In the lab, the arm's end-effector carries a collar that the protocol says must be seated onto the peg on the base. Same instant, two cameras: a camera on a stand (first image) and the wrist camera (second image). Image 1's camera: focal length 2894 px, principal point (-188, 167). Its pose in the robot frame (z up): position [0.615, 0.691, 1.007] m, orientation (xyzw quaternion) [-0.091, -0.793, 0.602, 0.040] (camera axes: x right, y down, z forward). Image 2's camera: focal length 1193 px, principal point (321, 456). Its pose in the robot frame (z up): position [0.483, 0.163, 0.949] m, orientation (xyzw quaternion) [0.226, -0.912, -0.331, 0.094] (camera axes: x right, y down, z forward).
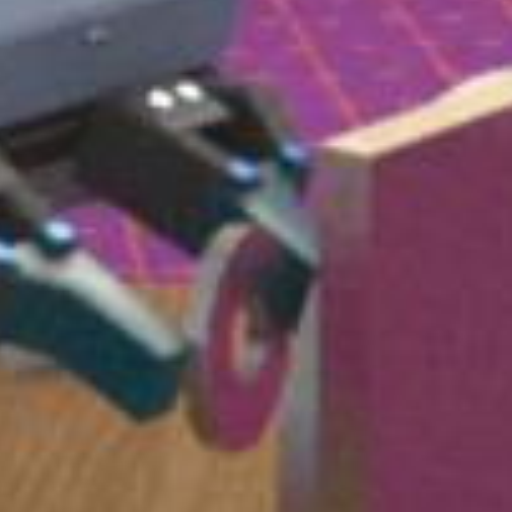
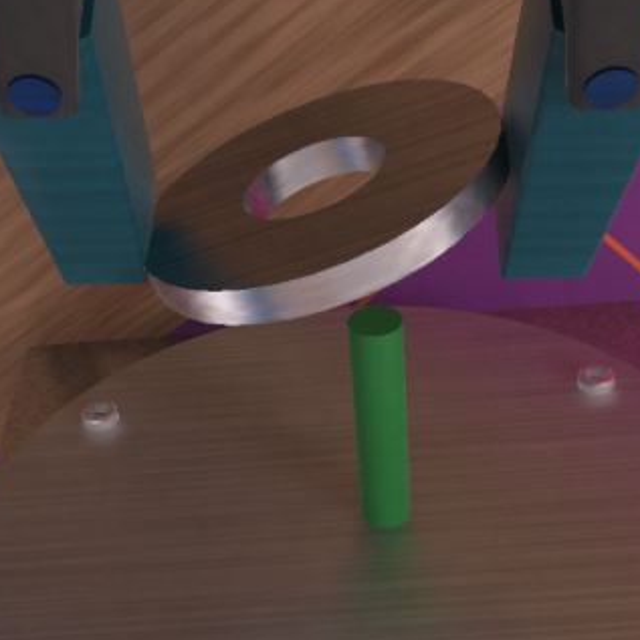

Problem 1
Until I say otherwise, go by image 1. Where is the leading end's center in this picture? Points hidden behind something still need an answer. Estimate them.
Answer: (250, 340)

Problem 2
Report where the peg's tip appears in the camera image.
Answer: (340, 364)

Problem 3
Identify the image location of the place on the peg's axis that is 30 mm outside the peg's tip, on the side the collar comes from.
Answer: (208, 329)

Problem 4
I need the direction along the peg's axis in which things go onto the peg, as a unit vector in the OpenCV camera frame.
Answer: [0.69, 0.17, -0.71]

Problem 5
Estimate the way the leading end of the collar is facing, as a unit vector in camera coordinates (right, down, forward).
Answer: [0.86, 0.08, -0.51]

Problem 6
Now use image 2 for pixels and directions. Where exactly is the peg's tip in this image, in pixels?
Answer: (375, 320)

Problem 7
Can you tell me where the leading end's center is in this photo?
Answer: (327, 211)

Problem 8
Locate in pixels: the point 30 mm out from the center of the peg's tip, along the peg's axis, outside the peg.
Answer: (361, 83)

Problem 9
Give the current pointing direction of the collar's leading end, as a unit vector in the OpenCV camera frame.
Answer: [0.34, 0.73, 0.59]

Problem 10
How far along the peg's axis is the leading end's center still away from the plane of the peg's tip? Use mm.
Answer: 16.5 mm

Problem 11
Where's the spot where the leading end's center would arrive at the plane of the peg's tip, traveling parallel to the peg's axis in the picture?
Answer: (337, 333)

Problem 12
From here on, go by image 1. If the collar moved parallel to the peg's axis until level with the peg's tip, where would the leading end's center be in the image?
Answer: (324, 359)

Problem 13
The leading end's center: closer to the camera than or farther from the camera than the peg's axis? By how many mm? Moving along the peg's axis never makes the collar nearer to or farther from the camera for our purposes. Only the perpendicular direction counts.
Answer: 5.2 mm closer

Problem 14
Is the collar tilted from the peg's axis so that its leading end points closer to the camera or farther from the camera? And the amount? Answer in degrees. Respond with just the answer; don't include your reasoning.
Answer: 13.8 degrees farther

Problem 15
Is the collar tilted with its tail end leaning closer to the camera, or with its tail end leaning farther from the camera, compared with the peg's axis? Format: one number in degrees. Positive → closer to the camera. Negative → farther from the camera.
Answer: 13.8

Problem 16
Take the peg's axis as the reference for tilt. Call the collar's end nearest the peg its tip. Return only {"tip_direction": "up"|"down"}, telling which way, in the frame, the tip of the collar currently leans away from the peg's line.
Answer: {"tip_direction": "up"}

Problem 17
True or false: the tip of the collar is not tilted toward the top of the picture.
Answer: False

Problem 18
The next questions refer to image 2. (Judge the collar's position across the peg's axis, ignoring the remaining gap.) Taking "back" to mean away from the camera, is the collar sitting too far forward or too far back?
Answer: too far forward

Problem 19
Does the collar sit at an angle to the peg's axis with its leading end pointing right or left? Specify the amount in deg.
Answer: 15.7 degrees right

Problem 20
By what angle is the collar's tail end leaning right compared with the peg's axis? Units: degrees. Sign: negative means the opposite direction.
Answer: -15.7
